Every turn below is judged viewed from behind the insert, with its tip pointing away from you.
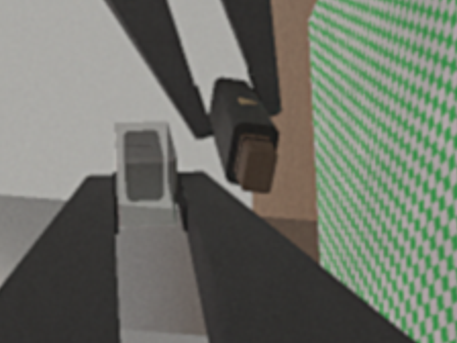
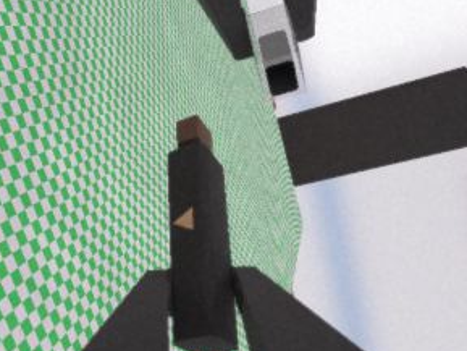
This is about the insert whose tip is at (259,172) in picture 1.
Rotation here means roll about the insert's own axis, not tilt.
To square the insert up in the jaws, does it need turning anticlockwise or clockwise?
clockwise
